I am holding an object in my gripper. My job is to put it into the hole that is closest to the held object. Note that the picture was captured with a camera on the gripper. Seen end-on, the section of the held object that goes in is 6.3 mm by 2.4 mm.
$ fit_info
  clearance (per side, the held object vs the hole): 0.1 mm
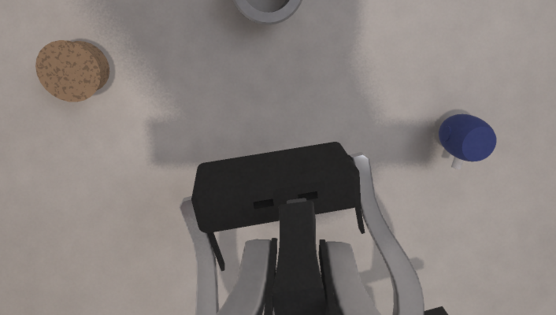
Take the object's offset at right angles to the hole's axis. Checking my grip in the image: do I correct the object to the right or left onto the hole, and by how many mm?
Right, 4 mm
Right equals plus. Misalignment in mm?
-4 mm
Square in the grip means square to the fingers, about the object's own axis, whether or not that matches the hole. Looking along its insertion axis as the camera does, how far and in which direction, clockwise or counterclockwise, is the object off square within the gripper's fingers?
It's 10° counterclockwise off square in the fingers.
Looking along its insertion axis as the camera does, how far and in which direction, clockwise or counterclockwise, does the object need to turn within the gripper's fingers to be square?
It needs to turn 10° clockwise in the fingers.
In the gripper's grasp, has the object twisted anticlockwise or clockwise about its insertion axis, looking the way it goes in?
Anticlockwise
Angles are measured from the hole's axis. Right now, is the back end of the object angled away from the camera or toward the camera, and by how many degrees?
Toward the camera, 7 degrees
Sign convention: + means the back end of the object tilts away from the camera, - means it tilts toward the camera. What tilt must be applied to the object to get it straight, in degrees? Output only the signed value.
+7
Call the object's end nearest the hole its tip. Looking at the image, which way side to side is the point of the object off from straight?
Right
